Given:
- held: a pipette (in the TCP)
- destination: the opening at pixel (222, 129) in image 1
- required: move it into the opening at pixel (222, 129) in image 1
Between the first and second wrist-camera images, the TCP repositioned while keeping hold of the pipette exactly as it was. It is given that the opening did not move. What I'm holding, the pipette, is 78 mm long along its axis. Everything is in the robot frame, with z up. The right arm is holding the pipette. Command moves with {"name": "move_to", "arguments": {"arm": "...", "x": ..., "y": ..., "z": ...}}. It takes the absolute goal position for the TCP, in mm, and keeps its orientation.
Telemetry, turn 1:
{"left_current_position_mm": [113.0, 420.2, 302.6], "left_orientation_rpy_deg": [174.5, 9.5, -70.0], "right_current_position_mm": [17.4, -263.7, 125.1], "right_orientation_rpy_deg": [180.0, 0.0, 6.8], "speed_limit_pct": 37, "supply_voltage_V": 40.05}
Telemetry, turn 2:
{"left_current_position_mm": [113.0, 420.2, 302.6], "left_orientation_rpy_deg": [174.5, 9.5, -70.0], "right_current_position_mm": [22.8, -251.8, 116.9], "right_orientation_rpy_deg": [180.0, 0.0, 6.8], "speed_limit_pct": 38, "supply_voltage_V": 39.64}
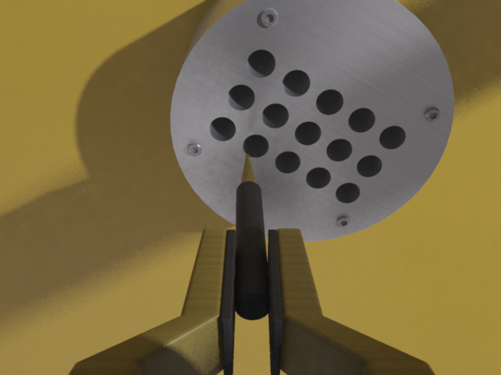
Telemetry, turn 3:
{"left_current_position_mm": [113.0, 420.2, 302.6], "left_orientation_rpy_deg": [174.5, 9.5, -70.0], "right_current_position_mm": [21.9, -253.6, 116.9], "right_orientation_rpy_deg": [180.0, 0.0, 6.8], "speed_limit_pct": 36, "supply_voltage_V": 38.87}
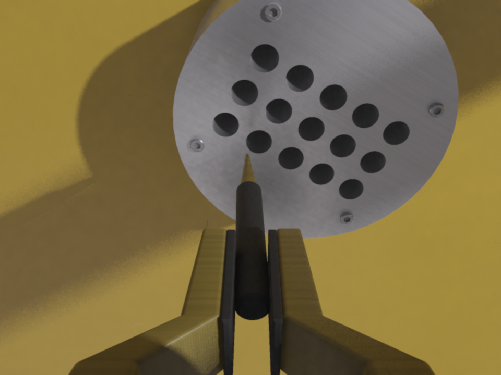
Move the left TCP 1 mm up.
{"name": "move_to", "arguments": {"arm": "left", "x": 113.0, "y": 420.2, "z": 303.6}}
